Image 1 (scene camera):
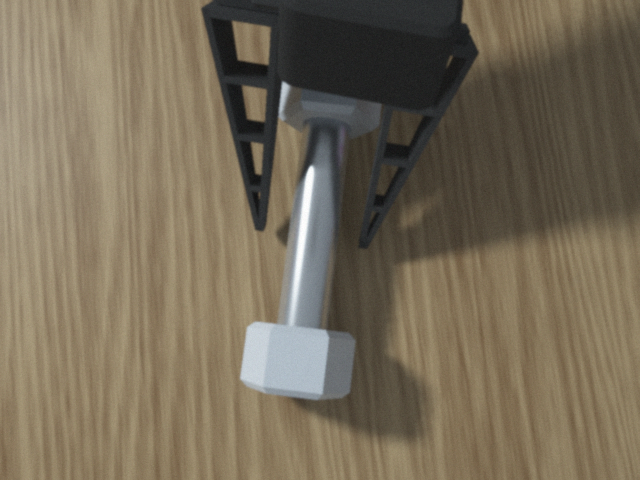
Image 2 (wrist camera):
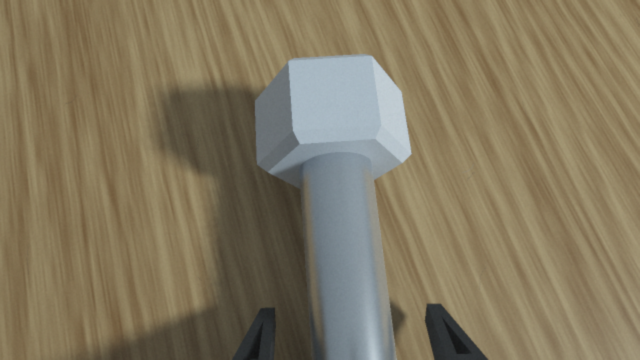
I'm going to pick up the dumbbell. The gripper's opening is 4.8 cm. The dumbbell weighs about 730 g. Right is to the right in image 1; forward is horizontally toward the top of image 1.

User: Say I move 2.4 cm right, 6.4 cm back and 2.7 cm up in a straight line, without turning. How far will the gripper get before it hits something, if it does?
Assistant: About 3.1 cm
